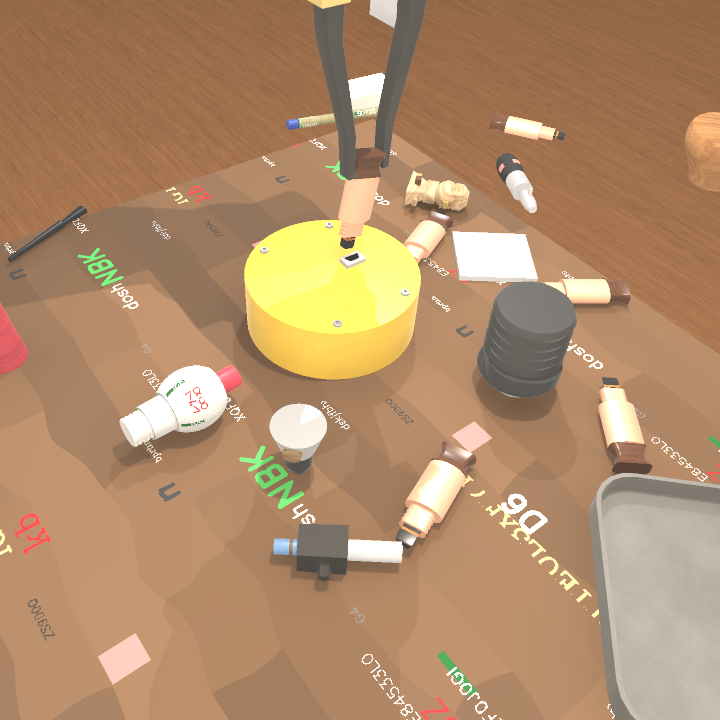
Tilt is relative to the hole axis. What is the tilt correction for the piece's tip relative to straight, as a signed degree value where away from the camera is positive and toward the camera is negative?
+2°

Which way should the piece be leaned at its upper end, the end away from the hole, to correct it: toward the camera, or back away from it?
Toward the camera

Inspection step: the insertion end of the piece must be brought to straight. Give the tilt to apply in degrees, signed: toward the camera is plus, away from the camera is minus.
-2°

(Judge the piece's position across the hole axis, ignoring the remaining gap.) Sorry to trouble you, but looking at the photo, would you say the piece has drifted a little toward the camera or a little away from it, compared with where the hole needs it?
away

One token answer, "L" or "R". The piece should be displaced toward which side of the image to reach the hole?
R

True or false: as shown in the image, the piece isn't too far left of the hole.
False

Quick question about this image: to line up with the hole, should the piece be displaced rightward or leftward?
It should be displaced rightward.

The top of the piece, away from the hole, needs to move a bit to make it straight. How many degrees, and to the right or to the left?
8° to the left

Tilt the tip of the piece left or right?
Right

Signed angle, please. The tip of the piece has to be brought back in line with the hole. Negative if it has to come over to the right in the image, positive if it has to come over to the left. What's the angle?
-8°

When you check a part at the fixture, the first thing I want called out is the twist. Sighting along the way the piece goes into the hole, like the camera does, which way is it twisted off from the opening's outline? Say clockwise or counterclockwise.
clockwise

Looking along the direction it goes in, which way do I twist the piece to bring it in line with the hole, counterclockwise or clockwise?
Twist it 11° counterclockwise.
